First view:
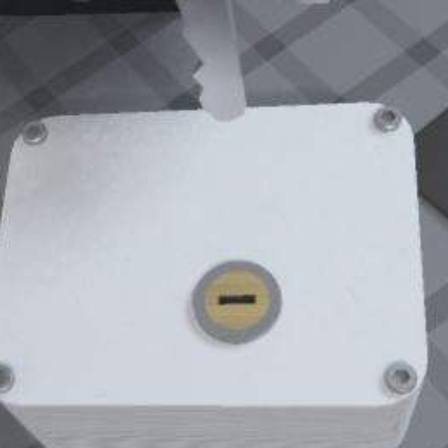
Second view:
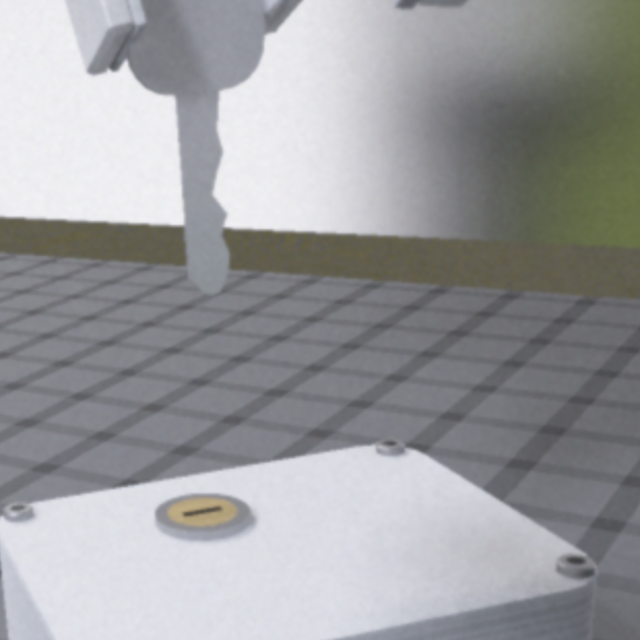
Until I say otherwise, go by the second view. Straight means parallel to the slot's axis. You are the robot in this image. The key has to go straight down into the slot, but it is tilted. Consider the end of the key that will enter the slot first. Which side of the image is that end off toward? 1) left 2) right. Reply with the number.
2
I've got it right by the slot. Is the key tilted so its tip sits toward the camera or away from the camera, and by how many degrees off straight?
Tip toward the camera, 7°
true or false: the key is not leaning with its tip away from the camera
true
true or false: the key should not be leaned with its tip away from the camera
false
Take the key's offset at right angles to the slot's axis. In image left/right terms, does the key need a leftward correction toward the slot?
Yes
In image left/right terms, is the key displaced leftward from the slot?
No
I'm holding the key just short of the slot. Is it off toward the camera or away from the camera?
It's off toward the camera.
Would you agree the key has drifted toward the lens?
Yes
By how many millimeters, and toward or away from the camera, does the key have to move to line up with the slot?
12 mm away from the camera.
